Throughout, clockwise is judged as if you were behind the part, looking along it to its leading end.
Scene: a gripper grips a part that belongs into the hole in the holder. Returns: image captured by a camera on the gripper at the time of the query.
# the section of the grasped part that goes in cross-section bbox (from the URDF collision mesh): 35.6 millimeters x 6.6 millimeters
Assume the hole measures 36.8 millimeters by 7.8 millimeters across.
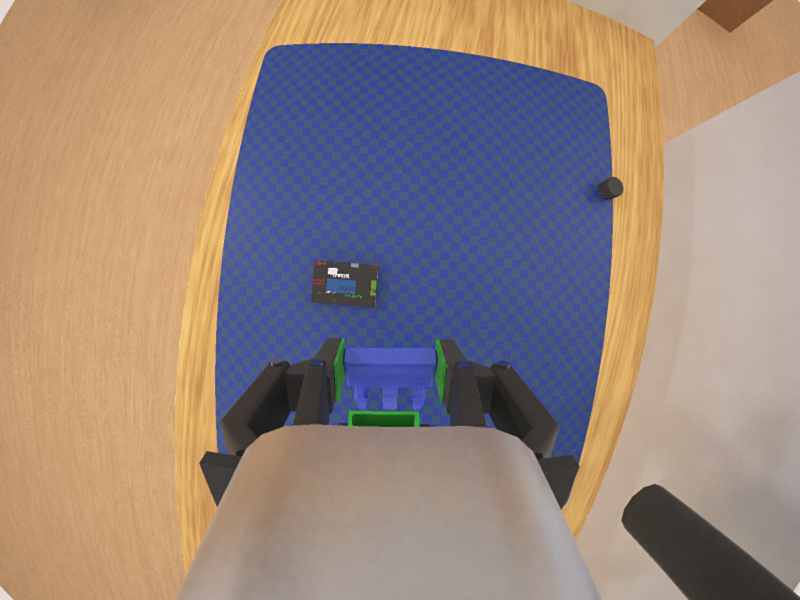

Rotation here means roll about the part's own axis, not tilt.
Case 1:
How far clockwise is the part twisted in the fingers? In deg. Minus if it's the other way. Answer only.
0
